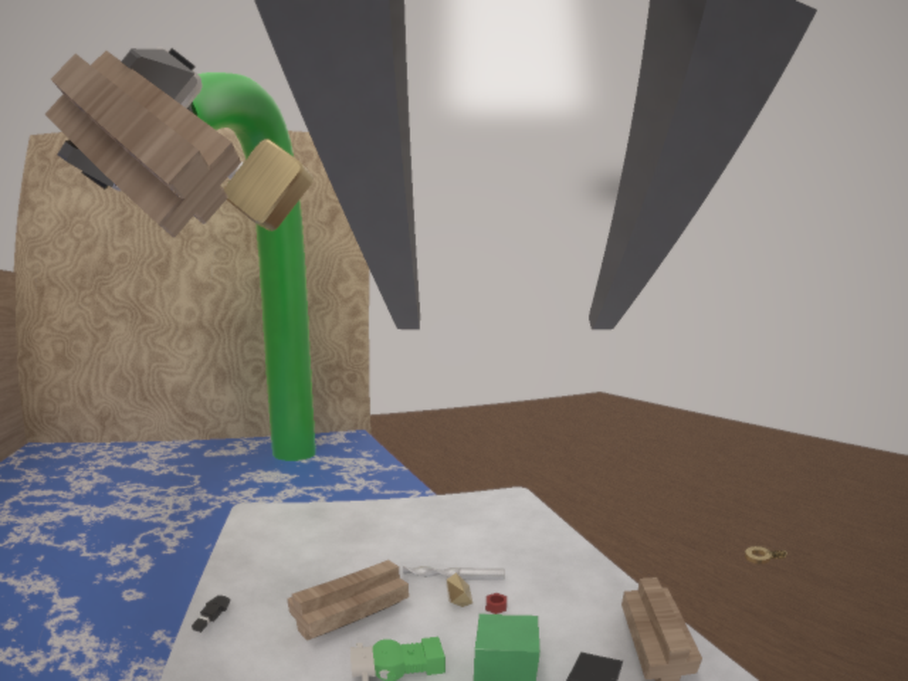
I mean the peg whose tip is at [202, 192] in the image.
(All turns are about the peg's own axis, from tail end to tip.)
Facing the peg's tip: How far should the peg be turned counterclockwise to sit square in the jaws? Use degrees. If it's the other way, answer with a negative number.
12.8

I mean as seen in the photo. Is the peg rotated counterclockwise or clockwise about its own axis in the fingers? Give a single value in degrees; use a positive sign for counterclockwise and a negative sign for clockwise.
-12.8

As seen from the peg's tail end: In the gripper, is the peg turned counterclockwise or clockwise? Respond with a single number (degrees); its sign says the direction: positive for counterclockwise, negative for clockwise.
12.8
